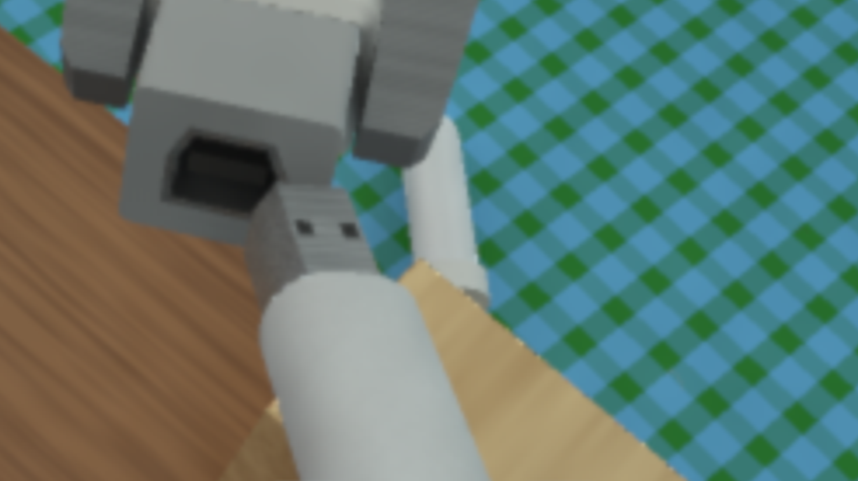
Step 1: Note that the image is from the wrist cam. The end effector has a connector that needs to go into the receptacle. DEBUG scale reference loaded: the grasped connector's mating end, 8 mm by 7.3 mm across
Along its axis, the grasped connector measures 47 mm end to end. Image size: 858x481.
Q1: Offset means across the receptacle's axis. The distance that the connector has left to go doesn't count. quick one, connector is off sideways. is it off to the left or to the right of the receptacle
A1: to the right
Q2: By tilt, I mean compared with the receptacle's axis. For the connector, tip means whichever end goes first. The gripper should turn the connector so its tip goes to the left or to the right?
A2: So the tip goes to the right.
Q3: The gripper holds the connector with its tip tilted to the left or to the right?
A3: The tip is tilted to the left.
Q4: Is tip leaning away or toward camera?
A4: away
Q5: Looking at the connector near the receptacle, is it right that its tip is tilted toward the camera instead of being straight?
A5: No
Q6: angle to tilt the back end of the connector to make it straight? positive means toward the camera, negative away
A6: -9°
